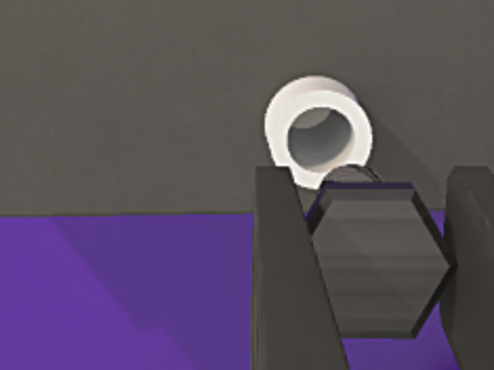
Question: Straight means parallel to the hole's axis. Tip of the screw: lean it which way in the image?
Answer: Left

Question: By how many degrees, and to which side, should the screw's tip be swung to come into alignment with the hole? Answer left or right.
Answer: 5 degrees, left

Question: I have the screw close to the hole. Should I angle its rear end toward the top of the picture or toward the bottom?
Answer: Bottom

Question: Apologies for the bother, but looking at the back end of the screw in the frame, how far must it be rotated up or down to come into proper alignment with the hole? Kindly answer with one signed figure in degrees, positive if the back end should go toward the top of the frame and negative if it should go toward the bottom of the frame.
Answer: -8°

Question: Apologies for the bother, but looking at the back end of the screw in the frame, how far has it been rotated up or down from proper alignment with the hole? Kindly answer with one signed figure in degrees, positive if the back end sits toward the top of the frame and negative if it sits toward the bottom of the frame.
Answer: +8°

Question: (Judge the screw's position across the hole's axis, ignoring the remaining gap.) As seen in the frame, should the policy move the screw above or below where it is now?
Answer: Below

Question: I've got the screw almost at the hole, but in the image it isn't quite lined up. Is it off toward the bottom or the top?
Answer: top

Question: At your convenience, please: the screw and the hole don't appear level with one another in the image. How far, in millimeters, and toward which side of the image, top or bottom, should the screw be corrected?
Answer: Toward the bottom, 2.5 mm
